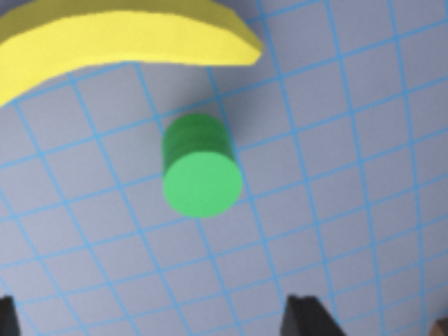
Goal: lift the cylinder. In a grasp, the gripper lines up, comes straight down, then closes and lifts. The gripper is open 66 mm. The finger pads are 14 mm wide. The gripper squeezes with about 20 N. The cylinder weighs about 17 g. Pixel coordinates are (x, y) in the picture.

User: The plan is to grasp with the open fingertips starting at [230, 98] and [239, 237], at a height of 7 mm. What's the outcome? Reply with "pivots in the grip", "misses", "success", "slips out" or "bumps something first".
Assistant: slips out
